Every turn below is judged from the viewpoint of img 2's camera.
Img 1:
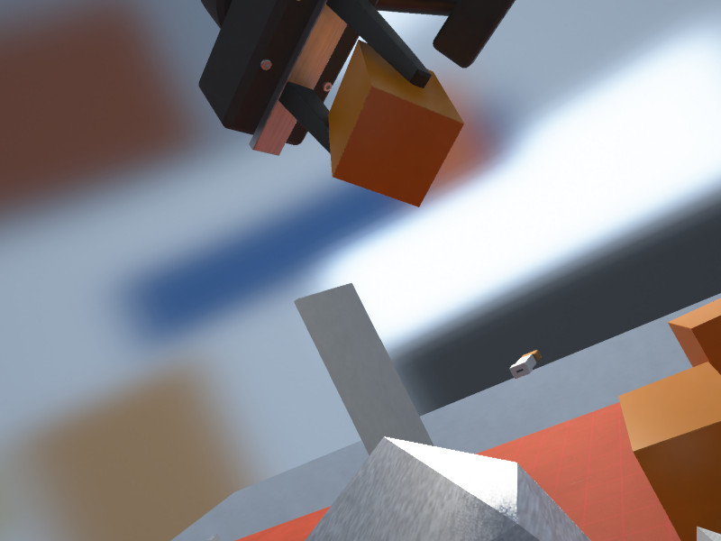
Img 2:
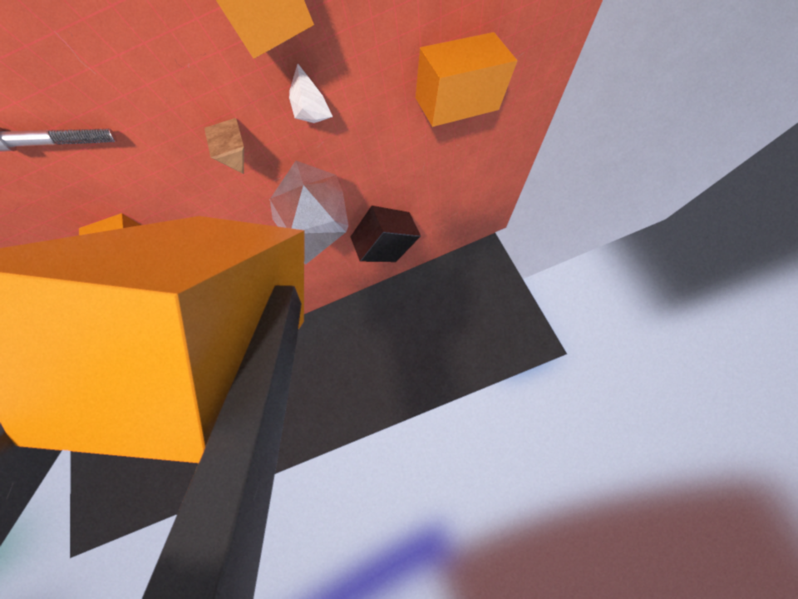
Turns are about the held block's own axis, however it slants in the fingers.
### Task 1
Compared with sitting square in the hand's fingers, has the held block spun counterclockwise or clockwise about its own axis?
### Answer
clockwise
